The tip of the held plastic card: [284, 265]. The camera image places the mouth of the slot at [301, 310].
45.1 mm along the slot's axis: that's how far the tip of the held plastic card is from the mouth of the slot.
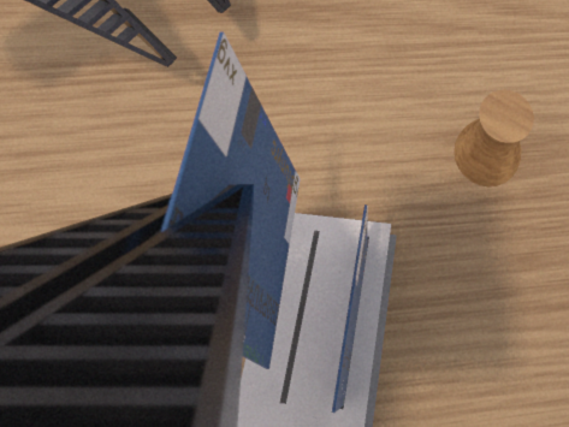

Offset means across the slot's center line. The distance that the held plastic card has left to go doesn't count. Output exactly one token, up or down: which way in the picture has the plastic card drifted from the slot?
up
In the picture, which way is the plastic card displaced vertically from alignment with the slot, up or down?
Up
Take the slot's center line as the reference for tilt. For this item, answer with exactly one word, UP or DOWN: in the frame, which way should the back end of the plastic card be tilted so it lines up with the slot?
DOWN
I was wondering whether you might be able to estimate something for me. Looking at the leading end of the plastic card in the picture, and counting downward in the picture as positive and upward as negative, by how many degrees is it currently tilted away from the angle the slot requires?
+5°
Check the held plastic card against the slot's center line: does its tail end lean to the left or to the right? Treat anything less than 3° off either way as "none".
left
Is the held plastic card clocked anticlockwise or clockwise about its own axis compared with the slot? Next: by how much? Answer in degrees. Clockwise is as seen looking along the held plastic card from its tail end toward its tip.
4° anticlockwise
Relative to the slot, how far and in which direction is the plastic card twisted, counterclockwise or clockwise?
It's twisted 4° counterclockwise.
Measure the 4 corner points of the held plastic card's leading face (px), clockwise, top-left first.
[297, 183], [299, 183], [270, 363], [267, 363]
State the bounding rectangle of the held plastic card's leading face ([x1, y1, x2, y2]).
[267, 183, 299, 363]
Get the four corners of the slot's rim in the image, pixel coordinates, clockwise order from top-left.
[314, 230], [319, 231], [286, 403], [279, 402]
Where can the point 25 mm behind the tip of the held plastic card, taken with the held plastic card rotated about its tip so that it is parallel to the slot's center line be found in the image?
[274, 250]
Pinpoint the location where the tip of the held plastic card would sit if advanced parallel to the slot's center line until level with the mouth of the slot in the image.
[299, 285]
